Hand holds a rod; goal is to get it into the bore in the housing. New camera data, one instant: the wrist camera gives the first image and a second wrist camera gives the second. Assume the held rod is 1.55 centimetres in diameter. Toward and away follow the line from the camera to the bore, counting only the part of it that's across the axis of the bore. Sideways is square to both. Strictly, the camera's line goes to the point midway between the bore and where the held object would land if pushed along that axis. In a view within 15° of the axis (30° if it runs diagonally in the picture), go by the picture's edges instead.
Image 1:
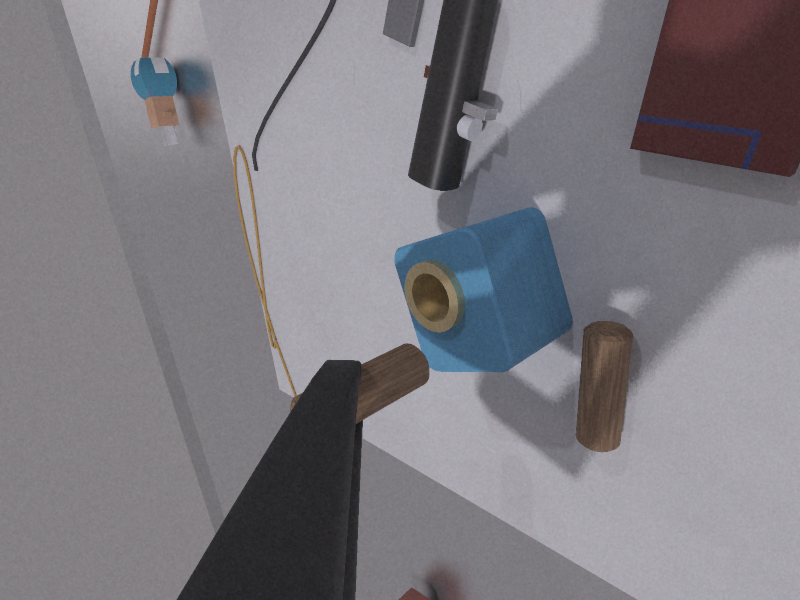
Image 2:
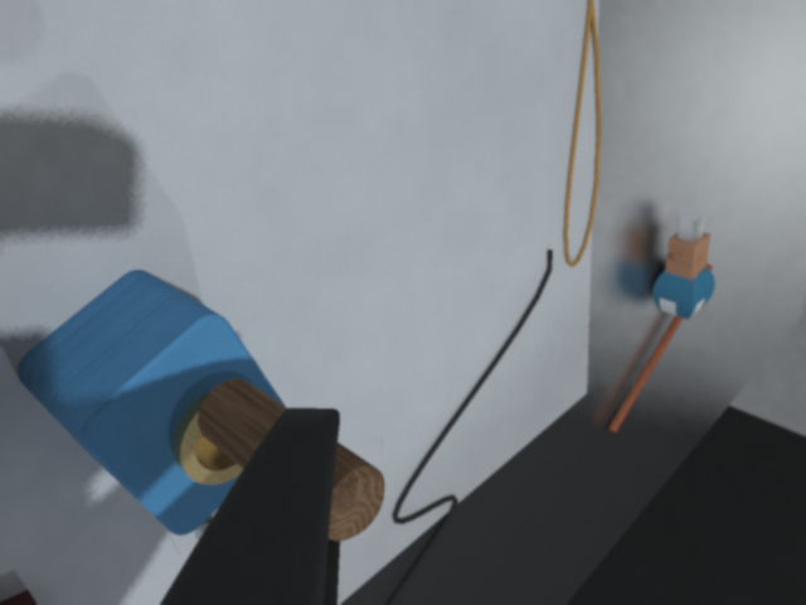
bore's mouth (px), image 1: (430, 297)
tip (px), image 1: (416, 362)
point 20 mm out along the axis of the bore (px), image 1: (388, 315)
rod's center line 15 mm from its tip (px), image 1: (383, 380)
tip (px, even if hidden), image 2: (225, 408)
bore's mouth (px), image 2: (226, 438)
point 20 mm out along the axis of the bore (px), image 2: (272, 474)
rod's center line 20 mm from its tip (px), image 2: (277, 446)
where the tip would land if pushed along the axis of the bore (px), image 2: (195, 386)
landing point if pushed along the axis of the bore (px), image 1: (441, 349)

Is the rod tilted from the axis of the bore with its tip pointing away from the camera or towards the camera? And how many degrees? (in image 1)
0°

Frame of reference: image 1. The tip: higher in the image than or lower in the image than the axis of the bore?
lower

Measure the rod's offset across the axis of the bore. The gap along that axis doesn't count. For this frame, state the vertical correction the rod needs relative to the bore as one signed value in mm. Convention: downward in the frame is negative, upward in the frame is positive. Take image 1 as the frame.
+18 mm
